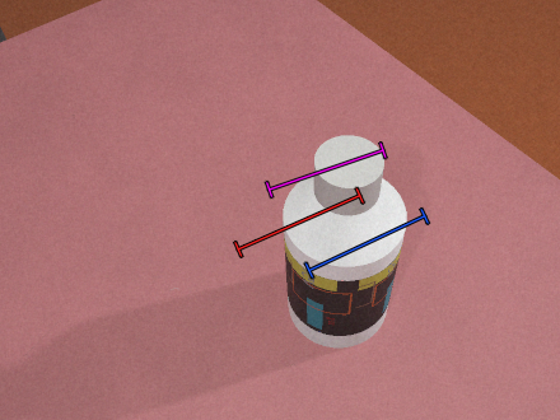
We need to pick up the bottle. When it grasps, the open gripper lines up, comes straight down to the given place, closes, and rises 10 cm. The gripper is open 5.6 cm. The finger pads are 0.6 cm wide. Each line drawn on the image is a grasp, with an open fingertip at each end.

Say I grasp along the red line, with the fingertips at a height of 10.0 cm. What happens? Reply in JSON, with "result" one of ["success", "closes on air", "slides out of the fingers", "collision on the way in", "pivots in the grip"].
{"result": "collision on the way in"}
